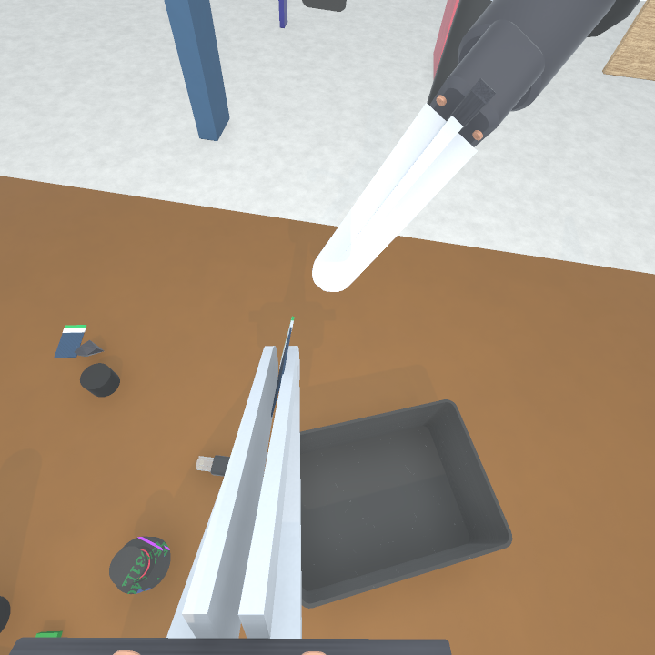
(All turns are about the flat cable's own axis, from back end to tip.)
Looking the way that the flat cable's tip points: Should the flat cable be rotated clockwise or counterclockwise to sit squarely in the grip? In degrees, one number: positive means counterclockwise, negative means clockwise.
15.7
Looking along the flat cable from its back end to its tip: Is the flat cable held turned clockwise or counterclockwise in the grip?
clockwise
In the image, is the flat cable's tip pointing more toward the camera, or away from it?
away
